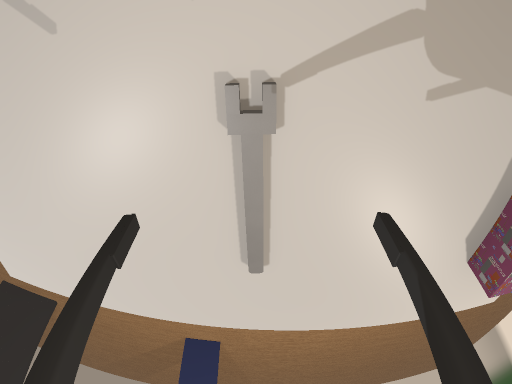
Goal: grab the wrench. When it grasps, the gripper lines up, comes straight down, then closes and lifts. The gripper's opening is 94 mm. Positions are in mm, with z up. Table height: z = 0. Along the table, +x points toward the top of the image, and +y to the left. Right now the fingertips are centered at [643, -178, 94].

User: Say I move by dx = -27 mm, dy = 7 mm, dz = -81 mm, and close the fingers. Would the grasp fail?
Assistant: Yes.

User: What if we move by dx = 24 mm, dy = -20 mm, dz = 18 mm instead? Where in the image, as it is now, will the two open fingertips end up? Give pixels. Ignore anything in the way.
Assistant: [158, 195] and [460, 193]

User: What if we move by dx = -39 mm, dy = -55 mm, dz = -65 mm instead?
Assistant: [267, 203] and [395, 201]

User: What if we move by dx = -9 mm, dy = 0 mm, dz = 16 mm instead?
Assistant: [130, 265] and [382, 263]
